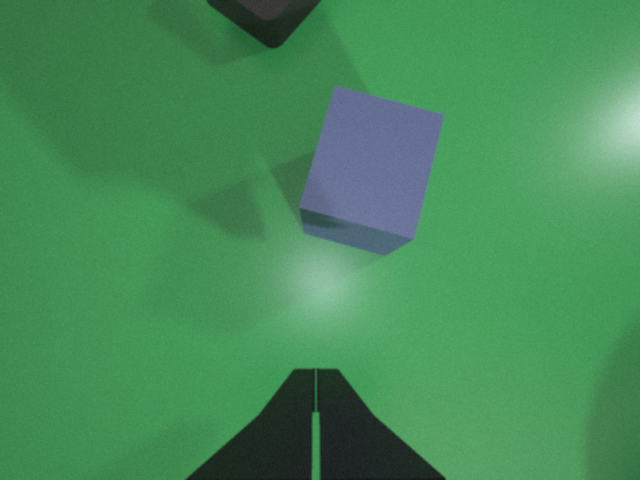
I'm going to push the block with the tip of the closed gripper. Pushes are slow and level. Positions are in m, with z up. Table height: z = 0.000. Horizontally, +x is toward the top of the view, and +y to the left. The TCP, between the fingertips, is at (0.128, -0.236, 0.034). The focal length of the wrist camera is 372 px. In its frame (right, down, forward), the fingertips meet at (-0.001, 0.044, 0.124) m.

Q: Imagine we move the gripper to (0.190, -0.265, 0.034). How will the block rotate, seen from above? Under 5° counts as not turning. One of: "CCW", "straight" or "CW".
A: CCW

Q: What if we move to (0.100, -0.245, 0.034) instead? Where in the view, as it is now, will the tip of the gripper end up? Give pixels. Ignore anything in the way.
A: (344, 462)

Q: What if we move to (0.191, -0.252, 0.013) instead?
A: (356, 205)
